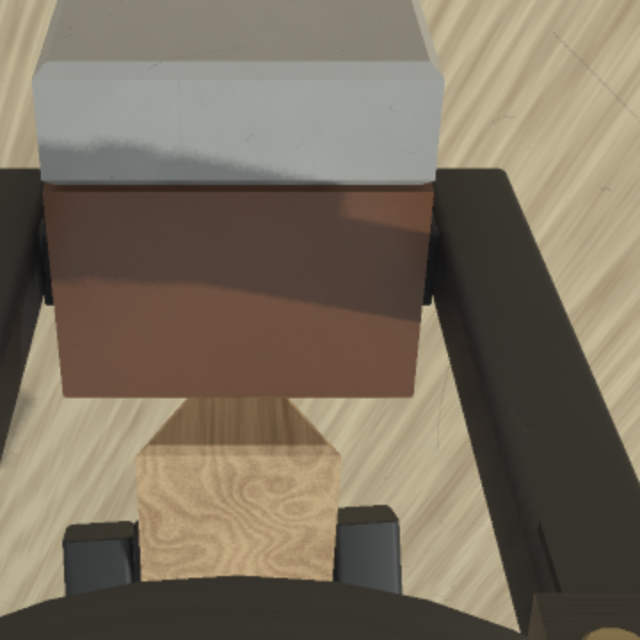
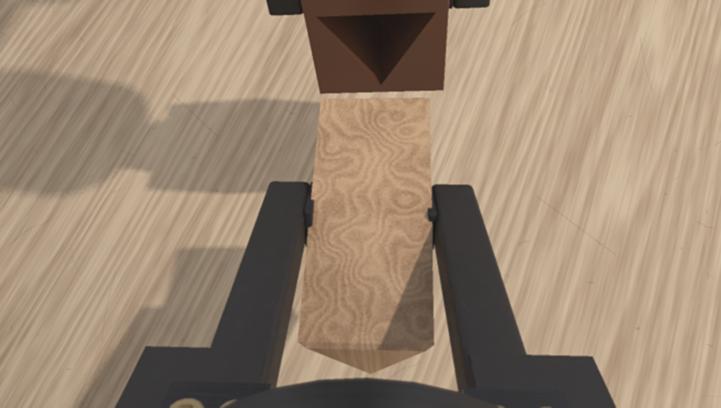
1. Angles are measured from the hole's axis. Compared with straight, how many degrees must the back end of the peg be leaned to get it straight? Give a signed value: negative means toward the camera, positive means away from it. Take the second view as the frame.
-2°
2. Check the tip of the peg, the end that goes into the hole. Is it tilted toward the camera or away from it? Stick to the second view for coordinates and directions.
Toward the camera
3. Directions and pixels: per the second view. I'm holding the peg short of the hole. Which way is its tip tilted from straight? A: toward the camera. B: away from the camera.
A
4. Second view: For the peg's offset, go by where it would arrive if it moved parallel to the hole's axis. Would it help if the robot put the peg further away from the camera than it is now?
No
